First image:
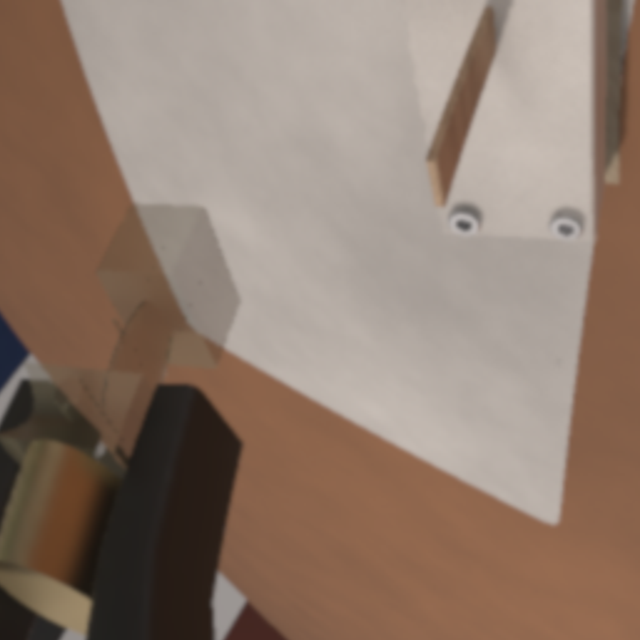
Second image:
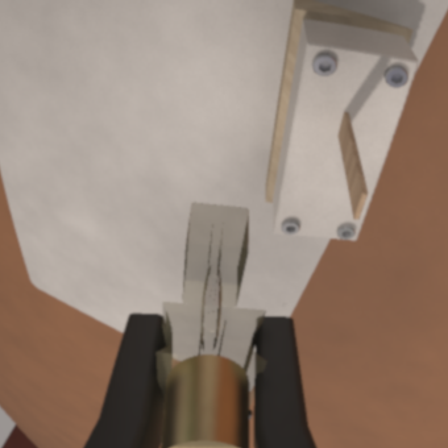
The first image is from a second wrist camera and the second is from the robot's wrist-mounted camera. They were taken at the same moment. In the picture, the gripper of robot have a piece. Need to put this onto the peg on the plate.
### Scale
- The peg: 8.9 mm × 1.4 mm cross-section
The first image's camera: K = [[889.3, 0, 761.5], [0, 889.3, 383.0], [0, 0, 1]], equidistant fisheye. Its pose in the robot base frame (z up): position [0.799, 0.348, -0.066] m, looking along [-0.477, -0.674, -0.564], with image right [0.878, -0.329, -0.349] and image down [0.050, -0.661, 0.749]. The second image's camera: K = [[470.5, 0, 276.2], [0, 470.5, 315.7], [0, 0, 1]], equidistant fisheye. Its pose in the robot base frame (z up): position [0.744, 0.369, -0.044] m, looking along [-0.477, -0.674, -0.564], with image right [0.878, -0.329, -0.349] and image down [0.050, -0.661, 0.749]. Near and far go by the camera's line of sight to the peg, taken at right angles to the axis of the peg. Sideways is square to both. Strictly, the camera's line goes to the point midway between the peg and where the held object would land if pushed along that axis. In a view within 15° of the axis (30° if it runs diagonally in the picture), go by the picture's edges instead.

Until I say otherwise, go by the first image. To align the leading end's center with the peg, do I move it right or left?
right
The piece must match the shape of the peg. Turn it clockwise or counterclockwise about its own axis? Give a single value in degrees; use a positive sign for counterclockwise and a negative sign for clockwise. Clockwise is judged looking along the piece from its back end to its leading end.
+4
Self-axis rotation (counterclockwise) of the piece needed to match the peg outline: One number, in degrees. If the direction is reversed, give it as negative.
+4
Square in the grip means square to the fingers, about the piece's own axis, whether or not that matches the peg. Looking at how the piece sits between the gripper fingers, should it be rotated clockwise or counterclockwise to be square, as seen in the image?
Counterclockwise
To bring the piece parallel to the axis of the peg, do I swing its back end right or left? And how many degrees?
left, 1°
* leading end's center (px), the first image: [187, 253]
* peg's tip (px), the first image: [435, 184]
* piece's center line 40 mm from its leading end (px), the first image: [84, 528]
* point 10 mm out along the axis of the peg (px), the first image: [417, 240]
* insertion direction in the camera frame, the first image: [-0.01, -0.83, 0.56]
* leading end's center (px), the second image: [215, 236]
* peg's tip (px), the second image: [360, 207]
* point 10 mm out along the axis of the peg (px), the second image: [366, 237]
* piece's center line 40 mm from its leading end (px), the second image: [206, 411]
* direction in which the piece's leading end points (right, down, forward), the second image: [-0.03, -0.83, 0.56]
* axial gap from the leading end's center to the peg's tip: 12.1 mm
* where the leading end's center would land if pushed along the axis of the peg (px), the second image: [219, 199]
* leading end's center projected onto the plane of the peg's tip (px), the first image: [218, 189]
